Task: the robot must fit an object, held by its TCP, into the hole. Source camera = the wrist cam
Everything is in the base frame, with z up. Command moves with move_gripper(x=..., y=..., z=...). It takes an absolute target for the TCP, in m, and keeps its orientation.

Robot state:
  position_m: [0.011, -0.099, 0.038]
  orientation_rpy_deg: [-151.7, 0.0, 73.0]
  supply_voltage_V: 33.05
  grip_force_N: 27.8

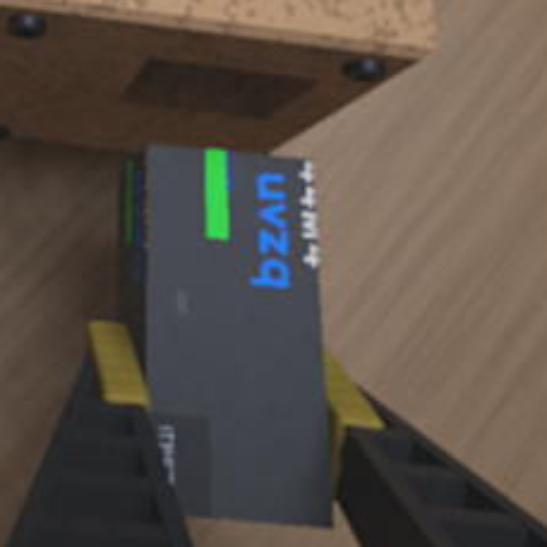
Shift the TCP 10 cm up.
move_gripper(x=0.011, y=-0.099, z=0.138)
